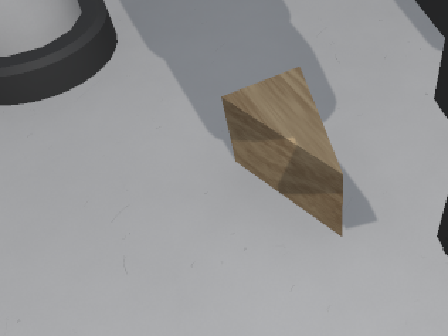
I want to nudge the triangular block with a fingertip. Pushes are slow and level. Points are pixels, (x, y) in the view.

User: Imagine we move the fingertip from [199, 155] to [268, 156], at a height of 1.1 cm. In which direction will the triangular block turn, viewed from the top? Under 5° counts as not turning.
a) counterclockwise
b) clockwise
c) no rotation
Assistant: b
